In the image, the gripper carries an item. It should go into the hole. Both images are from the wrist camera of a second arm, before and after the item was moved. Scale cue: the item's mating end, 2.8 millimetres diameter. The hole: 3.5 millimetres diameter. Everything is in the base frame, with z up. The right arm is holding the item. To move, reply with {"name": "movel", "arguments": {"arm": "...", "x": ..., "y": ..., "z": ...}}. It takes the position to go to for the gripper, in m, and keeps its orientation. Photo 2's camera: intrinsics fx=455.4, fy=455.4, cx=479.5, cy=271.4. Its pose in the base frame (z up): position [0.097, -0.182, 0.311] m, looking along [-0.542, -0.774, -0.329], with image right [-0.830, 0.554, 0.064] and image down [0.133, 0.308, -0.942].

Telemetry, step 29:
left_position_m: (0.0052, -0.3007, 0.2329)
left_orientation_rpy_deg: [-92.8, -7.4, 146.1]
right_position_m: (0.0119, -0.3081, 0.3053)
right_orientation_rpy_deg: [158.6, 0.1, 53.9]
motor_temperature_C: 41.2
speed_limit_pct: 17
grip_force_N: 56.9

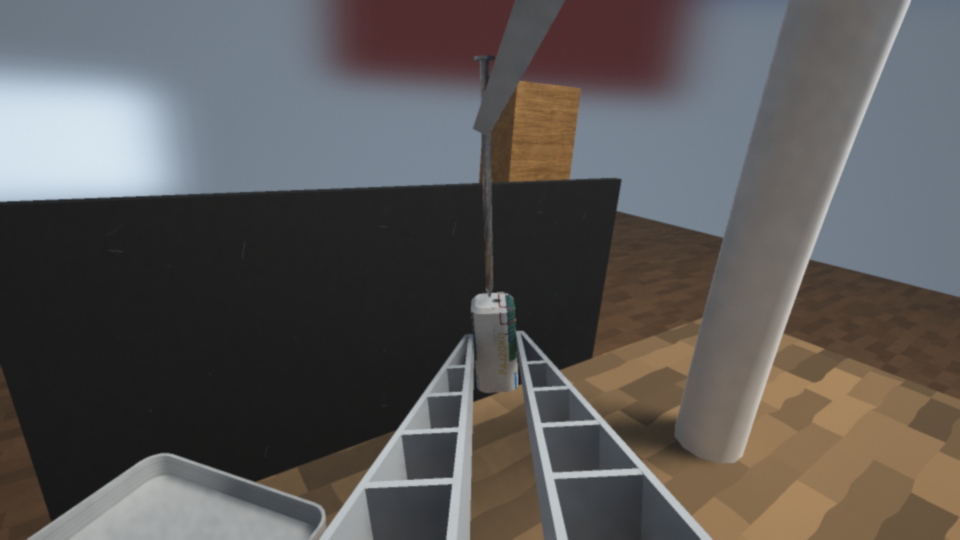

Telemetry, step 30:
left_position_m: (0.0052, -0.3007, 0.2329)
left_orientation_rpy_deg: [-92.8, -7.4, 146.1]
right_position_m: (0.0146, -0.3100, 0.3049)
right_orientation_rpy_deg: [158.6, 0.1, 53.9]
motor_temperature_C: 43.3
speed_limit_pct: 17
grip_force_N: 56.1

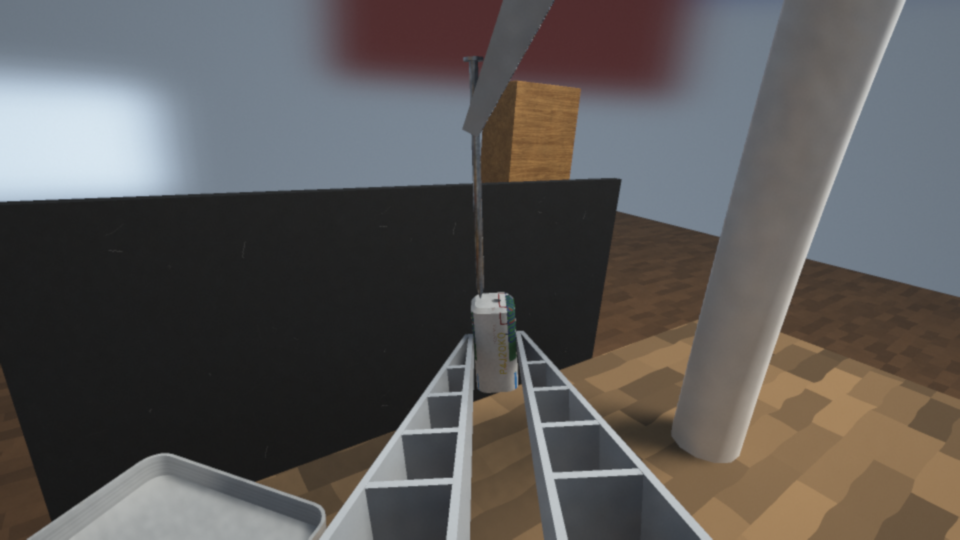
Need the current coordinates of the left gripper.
(0.0052, -0.3007, 0.2329)
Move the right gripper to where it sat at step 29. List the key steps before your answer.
Now at (0.0146, -0.3100, 0.3049)
Move by (-0.0027, 0.0019, 0.0004)
x: 0.0146 - 0.0027 = 0.0119
y: -0.3100 + 0.0019 = -0.3081
z: 0.3049 + 0.0004 = 0.3053
Answer: {"name": "movel", "arguments": {"arm": "right", "x": 0.0119, "y": -0.3081, "z": 0.3053}}
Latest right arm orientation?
[158.6, 0.1, 53.9]
